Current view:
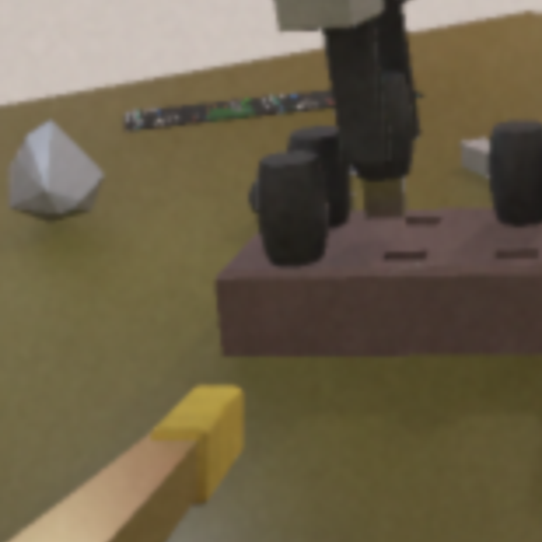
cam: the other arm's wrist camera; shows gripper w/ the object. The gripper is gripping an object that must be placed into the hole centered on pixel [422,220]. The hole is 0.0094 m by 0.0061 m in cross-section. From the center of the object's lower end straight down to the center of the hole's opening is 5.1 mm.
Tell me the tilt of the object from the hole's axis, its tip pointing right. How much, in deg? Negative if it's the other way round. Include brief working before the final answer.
Tip at (386, 214)
10 mm back along its center line: (383, 173)
If it were straight, that would be at (383, 173)
The difference has a component of 0.0 px left
At about 4.38 px/mm, that's 0.0 / 4.38 = 0.0 mm
Its tail end leans asin(0.0 / 10) = 0° that way
So: 0
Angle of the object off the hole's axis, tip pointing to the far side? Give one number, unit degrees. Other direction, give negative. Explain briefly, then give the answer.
If it were straight, the object would be seen about 72° from end-on
It's seen about 72° from end-on
Its tail end leans 72 - 72 = 0°
So: 0
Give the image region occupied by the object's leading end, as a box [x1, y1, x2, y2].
[366, 210, 406, 219]
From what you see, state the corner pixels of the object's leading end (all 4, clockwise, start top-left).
(369, 212), (406, 210), (403, 217), (366, 219)
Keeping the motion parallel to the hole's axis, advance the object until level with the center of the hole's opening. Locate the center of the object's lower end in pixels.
(387, 235)
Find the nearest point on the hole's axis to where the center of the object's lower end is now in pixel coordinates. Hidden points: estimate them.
(420, 200)
